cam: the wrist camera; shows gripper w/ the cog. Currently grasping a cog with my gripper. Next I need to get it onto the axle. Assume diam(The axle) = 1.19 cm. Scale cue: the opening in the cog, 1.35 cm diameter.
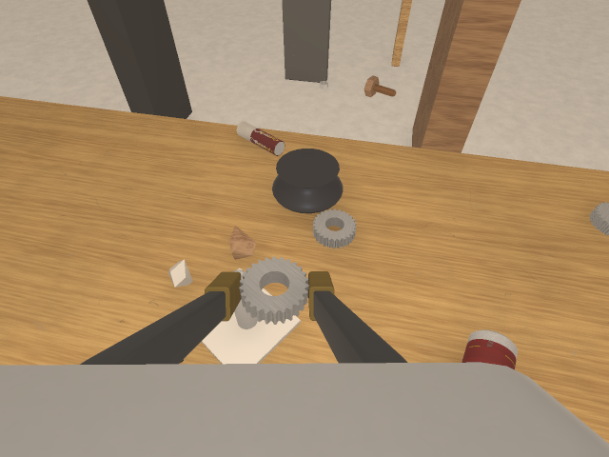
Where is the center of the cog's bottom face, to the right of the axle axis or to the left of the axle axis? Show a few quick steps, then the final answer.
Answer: Bottom at (274, 294), axle at (237, 277)
Gap along the axis ≈ 1.8 mm
Pushed straight on, it lands at (275, 296)
Its miss has a component of 33.9 px to the right
Scale that way ≈ 2.13 px/mm
Offset = 33.9 / 2.13 = 15.9 mm
=> right

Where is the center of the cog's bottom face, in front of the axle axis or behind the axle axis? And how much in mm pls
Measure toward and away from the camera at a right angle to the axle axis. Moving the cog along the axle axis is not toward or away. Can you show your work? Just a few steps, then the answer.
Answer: Bottom at (274, 294), axle at (237, 277)
Gap along the axis ≈ 1.8 mm
Pushed straight on, it lands at (275, 296)
Its miss has a component of 26.5 px toward the viewer
Scale that way ≈ 1.76 px/mm
Offset = 26.5 / 1.76 = 15.1 mm
=> 15.1 mm in front

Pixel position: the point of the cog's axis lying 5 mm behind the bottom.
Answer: (274, 288)

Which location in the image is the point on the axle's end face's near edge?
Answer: (238, 284)

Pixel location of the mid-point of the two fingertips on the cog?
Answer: (274, 285)

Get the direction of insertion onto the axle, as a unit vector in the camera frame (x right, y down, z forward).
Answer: [0.00, 0.68, 0.74]

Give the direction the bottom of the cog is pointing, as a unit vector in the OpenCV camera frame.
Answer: [-0.04, 0.70, 0.71]

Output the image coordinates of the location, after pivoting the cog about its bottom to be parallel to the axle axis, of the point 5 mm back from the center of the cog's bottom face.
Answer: (274, 288)

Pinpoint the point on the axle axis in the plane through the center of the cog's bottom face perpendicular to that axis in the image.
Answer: (236, 275)
